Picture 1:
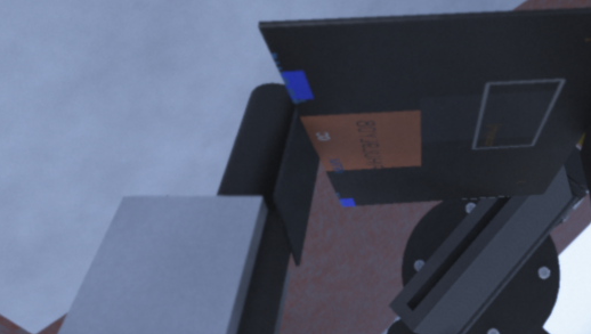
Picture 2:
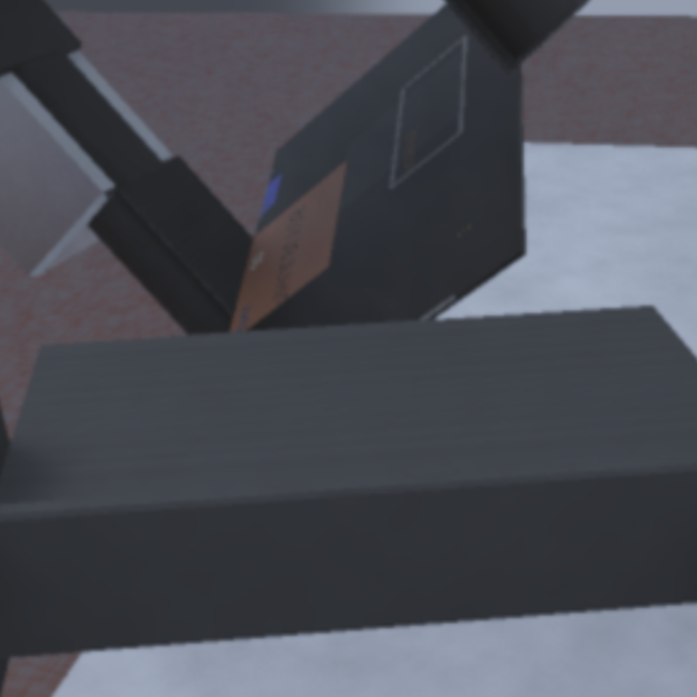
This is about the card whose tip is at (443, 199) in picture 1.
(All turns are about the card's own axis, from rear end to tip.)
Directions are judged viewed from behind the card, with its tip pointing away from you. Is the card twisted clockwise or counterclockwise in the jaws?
Counterclockwise
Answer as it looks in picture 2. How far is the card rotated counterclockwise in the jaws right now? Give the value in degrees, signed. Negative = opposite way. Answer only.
-4
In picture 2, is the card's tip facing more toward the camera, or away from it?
Toward
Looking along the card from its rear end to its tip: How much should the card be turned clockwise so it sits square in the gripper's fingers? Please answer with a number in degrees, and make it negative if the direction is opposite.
+4
